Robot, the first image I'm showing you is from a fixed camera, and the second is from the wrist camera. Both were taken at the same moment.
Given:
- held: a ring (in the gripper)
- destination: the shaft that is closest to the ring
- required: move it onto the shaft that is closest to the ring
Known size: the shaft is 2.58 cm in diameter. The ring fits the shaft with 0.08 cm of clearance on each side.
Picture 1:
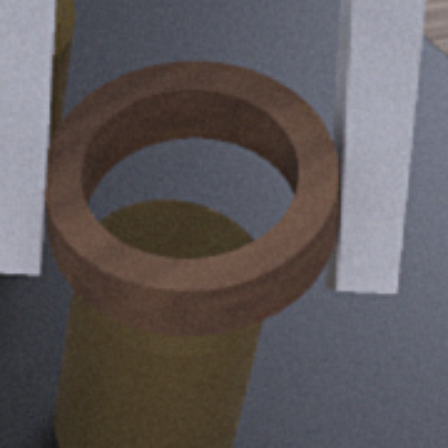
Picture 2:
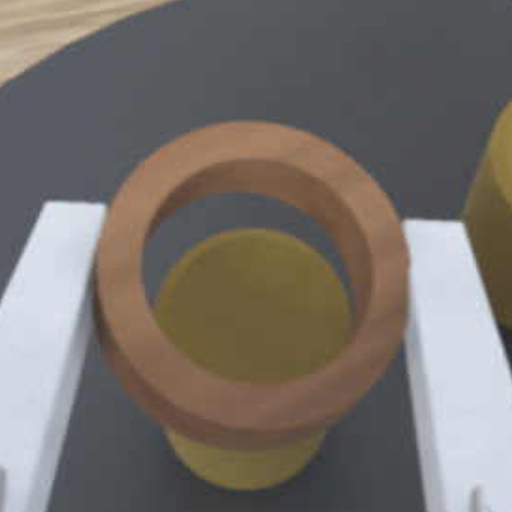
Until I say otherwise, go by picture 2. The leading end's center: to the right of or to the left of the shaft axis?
left

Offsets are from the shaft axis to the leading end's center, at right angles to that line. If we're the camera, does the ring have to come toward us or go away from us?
away from us

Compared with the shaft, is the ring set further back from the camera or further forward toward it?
Further forward
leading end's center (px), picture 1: (191,220)
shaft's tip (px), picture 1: (174,267)
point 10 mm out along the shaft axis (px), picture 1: (183,221)
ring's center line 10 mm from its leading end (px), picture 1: (189,172)
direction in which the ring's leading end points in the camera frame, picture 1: [0.15, 0.61, 0.78]
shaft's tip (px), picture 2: (252,316)
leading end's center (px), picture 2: (244,295)
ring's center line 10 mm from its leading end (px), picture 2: (258,266)
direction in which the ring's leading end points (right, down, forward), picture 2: [-0.21, 0.52, 0.83]
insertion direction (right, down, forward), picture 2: [-0.07, 0.54, 0.84]
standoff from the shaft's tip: 9 mm
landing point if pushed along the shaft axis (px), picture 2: (243,321)
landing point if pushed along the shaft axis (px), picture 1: (183,263)
